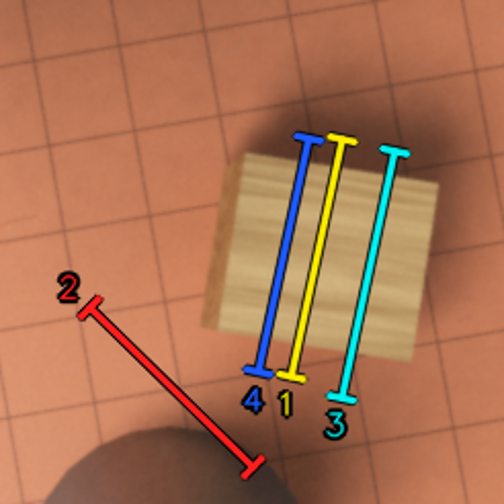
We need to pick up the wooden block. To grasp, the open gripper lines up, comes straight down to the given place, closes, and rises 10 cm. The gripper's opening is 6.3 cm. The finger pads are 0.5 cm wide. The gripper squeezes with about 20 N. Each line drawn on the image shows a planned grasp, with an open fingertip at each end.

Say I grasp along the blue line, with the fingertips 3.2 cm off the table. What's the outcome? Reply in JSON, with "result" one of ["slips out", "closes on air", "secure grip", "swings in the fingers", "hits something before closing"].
{"result": "secure grip"}
